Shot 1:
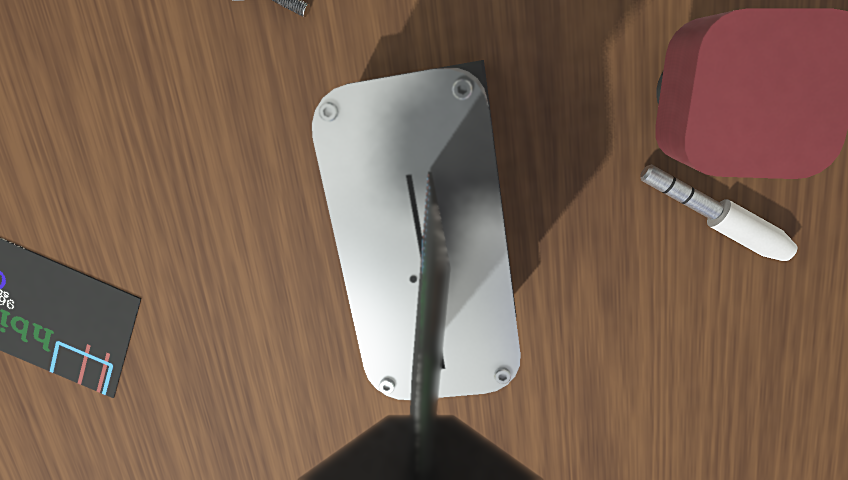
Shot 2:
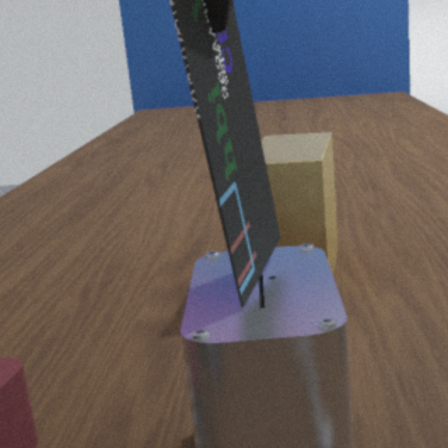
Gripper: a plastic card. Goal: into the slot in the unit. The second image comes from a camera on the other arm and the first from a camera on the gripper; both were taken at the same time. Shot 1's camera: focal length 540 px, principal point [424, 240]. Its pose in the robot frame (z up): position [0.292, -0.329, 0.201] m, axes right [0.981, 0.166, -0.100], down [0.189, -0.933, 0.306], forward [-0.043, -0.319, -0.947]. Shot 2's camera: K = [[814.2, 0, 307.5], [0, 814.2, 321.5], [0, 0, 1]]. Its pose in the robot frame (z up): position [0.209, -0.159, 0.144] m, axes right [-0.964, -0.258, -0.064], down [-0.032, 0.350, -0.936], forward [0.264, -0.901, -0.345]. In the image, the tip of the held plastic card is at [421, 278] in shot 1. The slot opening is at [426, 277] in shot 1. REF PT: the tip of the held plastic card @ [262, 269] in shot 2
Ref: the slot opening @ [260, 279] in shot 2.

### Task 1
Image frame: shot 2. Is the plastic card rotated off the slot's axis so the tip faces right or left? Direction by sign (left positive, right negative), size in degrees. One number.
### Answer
-7

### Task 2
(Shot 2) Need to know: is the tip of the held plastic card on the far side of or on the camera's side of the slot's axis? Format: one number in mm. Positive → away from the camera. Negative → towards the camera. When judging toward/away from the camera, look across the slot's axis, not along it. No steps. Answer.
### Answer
-1.2

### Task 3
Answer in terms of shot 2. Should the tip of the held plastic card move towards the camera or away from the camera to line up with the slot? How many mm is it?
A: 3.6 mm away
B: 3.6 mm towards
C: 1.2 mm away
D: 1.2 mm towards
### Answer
C

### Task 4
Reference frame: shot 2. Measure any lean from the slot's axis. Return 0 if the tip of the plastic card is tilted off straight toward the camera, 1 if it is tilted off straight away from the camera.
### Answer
1

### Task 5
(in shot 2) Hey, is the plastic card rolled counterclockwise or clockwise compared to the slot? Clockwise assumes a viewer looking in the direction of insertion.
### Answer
Clockwise

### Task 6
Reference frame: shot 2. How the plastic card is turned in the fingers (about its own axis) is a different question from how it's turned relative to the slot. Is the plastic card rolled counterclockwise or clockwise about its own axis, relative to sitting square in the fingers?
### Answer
Clockwise
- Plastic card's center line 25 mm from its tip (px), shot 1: [421, 312]
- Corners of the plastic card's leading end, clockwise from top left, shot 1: [427, 177], [431, 177], [415, 371], [411, 370]
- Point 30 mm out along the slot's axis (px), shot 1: [412, 331]
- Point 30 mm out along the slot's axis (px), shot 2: [252, 181]
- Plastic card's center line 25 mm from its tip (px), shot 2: [245, 190]
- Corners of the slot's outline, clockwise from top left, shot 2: [257, 256], [261, 256], [264, 307], [259, 307]
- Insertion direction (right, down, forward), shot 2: [0.06, 0.94, 0.35]
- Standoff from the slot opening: 3.3 mm
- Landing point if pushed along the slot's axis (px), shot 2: [263, 280]
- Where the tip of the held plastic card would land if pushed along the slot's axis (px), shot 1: [422, 273]
